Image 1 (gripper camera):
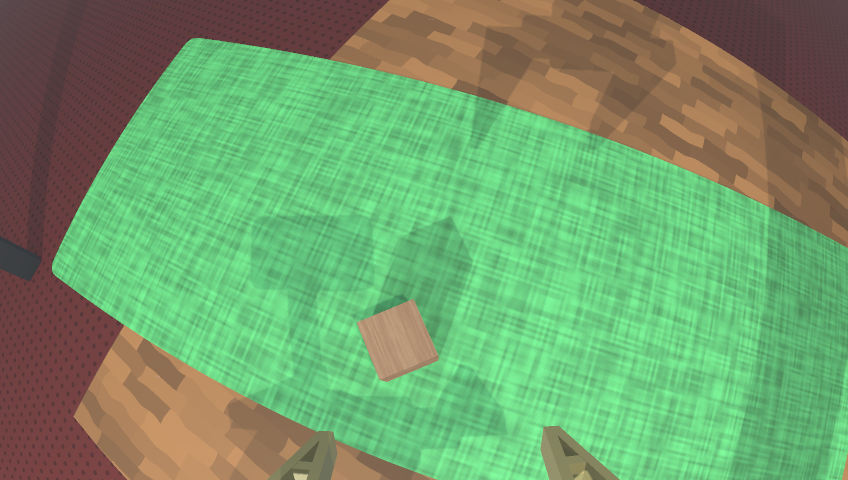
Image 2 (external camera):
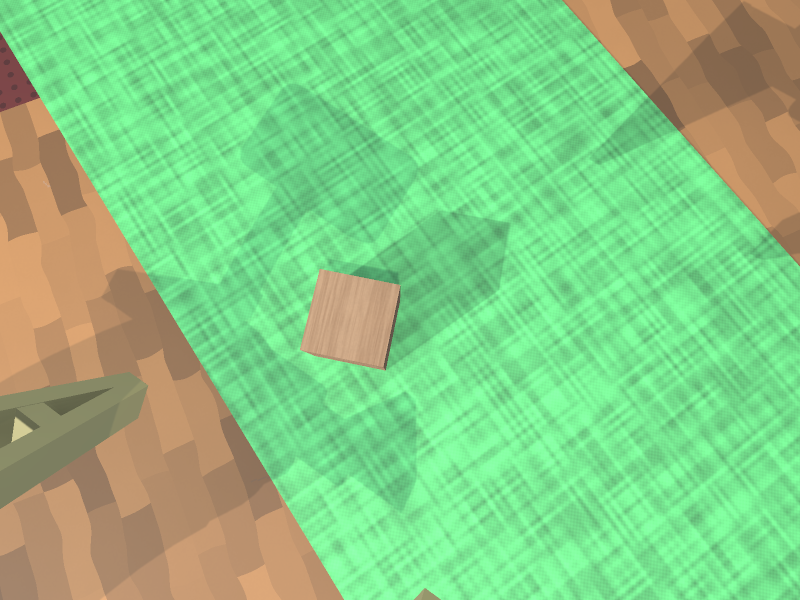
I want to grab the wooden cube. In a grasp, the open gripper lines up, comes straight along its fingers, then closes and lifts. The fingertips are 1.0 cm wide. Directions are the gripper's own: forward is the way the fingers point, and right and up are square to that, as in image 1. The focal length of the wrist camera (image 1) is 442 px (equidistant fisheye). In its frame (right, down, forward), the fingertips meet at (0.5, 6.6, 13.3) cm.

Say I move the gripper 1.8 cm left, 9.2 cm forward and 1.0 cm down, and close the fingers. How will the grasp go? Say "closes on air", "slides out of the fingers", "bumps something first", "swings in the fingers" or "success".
success

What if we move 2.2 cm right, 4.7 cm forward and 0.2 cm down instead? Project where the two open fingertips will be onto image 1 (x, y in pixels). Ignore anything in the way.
(408, 375) and (567, 368)

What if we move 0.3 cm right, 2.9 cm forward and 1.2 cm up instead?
(354, 369) and (536, 364)

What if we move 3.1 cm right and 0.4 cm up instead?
(429, 434) and (630, 417)

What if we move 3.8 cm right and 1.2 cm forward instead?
(451, 421) and (633, 405)

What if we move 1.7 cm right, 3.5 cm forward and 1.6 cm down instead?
(397, 418) and (559, 410)

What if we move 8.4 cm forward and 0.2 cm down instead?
(368, 336) and (504, 332)

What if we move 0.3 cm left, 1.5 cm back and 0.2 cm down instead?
(318, 476) and (541, 473)
